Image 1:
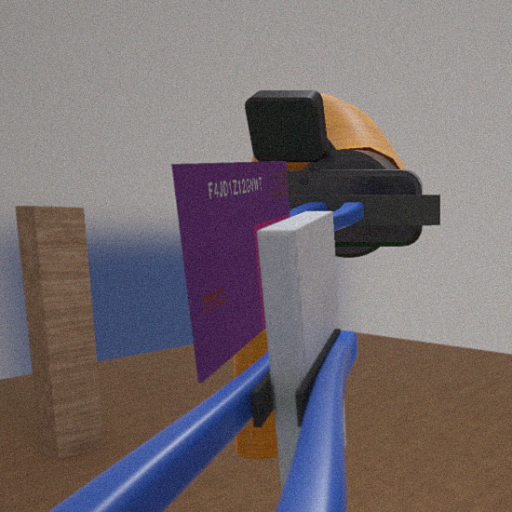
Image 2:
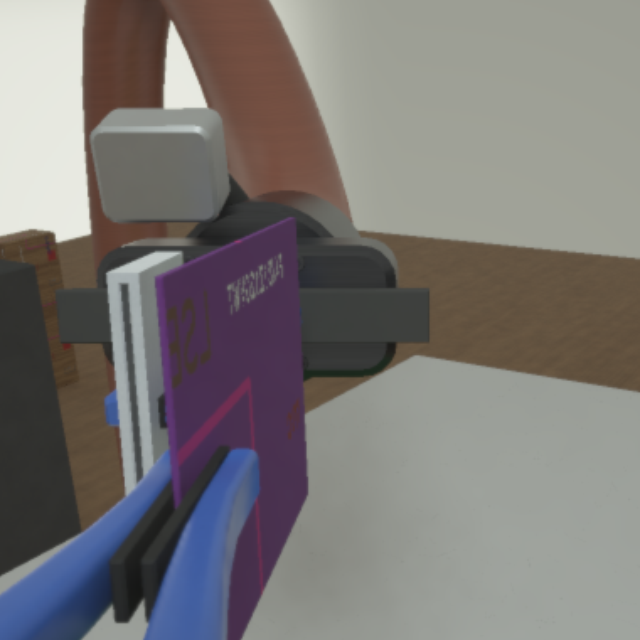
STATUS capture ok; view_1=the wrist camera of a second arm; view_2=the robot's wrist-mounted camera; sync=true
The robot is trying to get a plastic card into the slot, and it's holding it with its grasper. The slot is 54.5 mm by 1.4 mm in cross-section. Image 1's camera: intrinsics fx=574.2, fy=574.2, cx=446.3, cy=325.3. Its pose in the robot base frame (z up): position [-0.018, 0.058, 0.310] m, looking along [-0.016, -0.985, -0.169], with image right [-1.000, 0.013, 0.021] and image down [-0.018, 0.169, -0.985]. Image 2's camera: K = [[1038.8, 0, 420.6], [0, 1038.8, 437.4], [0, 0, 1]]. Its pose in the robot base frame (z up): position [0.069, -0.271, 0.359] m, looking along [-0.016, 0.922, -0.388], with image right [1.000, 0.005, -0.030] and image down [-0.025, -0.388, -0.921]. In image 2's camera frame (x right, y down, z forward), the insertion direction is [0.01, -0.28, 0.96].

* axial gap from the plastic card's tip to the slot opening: 3 mm
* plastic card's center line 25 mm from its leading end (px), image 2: (276,390)
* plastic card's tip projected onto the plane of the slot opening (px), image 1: (182,282)
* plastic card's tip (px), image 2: (300,360)
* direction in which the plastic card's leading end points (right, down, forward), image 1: [-0.03, 0.28, -0.96]
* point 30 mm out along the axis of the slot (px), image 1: (346,304)
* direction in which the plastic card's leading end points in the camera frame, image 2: [0.05, -0.28, 0.96]
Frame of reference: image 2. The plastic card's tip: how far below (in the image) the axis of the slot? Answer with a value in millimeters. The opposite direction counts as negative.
-13
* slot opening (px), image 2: (134,422)
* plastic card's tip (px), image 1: (187,279)
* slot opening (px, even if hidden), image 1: (327,334)
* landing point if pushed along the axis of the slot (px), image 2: (301,357)
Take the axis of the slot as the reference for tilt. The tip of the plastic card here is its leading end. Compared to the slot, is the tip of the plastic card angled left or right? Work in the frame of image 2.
Right.
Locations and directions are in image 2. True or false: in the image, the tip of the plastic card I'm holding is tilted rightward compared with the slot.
True
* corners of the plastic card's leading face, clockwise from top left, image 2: (291,224), (296,224), (308,486), (303,486)
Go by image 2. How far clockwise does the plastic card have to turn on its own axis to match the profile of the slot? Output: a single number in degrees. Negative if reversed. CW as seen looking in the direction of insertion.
1
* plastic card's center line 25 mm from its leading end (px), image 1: (227,261)
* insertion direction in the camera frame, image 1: [0.01, 0.28, -0.96]
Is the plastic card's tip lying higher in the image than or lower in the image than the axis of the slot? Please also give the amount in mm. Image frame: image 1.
higher, 13 mm
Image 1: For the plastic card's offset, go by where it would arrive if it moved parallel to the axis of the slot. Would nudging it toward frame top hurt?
Yes
